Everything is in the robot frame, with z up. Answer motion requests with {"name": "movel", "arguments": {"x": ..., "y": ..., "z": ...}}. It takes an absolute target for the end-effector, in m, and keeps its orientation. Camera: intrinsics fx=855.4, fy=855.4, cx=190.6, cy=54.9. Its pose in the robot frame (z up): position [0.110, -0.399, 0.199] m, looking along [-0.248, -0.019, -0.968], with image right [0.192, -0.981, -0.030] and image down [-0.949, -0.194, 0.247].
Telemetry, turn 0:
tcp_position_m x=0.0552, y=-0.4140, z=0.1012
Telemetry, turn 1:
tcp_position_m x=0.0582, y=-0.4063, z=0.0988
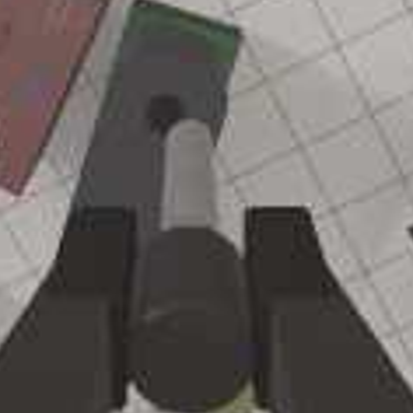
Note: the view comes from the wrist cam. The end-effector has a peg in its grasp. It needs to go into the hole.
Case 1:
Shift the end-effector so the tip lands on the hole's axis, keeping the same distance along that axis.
{"name": "movel", "arguments": {"x": 0.0545, "y": -0.4013, "z": 0.0988}}
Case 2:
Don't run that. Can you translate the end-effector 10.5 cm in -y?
{"name": "movel", "arguments": {"x": 0.0582, "y": -0.5113, "z": 0.0988}}
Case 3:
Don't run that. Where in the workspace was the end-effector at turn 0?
x=0.0552, y=-0.4140, z=0.1012
